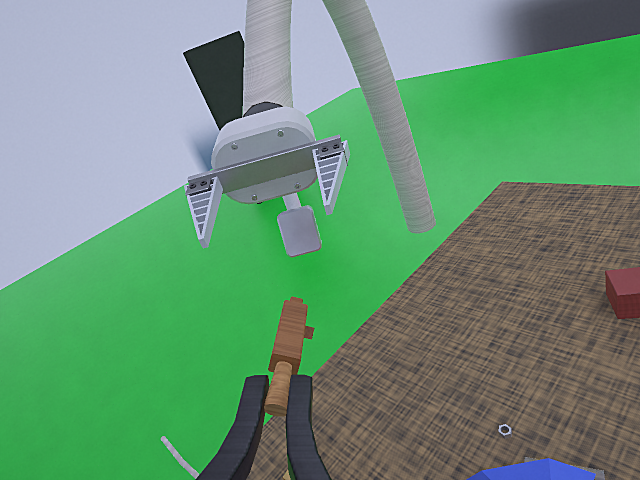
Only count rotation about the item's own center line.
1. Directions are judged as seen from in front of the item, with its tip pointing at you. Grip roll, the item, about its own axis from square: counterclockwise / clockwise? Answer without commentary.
Counterclockwise
